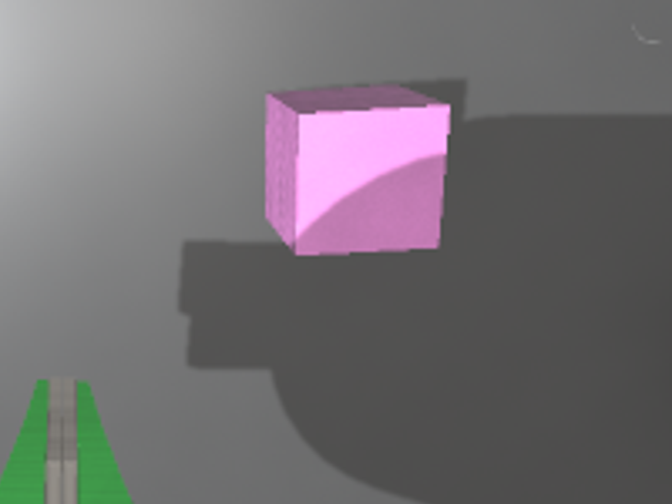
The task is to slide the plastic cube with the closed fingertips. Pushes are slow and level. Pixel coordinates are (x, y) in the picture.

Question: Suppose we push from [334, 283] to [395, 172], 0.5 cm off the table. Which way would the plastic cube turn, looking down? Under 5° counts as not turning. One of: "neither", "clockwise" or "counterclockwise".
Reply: counterclockwise
